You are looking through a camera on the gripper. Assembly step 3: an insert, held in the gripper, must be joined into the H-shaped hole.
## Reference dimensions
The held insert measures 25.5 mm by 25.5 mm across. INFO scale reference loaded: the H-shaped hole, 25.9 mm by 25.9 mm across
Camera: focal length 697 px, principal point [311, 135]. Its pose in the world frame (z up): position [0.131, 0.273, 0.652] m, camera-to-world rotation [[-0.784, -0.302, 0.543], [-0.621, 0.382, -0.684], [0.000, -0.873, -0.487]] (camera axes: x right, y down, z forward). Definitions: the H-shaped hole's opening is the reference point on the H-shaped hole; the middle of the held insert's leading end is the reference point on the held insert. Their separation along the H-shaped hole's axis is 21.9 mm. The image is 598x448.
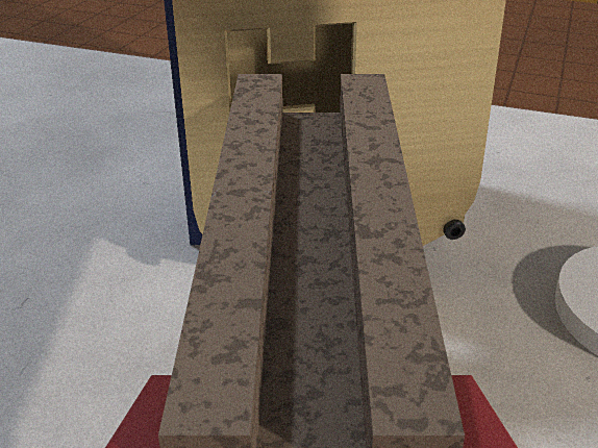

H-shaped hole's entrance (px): [292, 86]
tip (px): [311, 137]
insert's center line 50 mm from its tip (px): [311, 342]
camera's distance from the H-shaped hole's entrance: 14.7 cm
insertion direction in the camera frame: [-0.18, -0.48, 0.86]
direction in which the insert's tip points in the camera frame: [0.00, -0.49, 0.87]
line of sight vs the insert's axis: 29.5 degrees
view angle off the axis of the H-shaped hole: 26.5 degrees
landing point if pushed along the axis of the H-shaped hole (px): [292, 87]
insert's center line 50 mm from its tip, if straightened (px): [385, 335]
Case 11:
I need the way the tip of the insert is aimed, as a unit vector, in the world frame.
[0.62, -0.78, 0.00]
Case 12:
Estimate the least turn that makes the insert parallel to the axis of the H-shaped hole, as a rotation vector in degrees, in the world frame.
[0, 0, 10]
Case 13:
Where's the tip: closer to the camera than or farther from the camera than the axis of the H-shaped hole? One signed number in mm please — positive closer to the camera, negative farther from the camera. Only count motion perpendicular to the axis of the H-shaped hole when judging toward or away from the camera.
-0.1
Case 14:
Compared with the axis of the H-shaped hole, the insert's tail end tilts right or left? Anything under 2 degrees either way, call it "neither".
left
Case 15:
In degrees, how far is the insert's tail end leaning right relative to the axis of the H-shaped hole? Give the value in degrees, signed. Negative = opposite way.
-10.0
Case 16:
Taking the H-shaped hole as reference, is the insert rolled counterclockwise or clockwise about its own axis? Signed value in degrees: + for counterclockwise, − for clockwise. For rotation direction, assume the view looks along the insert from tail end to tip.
0.0
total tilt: 10.4 degrees
